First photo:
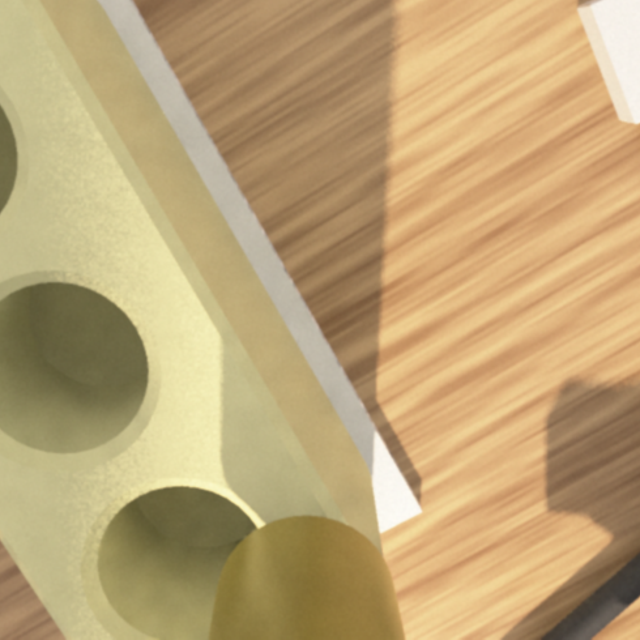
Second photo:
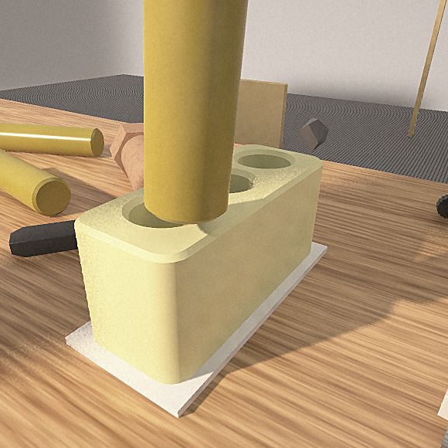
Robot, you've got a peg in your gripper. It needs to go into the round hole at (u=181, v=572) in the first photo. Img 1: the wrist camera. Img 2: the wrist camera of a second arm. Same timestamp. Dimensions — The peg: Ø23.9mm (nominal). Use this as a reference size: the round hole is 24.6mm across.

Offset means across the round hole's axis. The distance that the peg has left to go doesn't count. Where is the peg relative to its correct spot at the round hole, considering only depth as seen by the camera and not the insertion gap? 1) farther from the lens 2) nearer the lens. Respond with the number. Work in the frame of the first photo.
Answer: 2
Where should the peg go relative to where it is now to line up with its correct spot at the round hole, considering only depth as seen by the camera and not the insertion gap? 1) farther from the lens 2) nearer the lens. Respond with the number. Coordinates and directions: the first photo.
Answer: 1
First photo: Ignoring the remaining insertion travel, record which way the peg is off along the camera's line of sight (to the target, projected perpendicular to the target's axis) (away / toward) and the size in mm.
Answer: Toward, 3 mm
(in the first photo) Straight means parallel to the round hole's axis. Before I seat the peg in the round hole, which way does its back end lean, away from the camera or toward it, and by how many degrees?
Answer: Toward the camera, by 4 degrees.
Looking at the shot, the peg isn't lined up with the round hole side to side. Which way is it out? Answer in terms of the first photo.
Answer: Right
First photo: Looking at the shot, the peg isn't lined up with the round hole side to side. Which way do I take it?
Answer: Left
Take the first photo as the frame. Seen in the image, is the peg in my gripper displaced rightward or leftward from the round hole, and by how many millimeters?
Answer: Rightward, 17 mm
